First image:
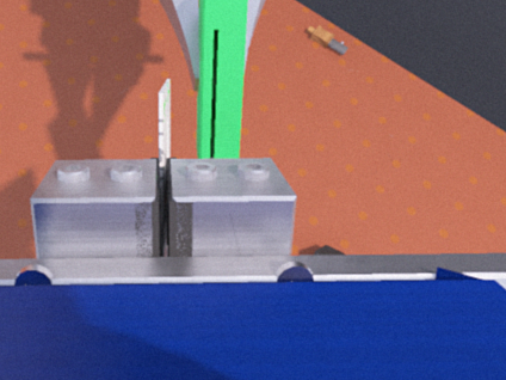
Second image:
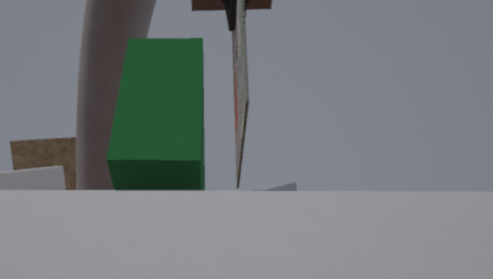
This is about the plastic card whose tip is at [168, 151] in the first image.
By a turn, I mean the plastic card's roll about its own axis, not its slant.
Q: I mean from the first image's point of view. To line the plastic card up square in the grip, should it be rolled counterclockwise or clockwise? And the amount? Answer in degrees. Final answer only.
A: 0°
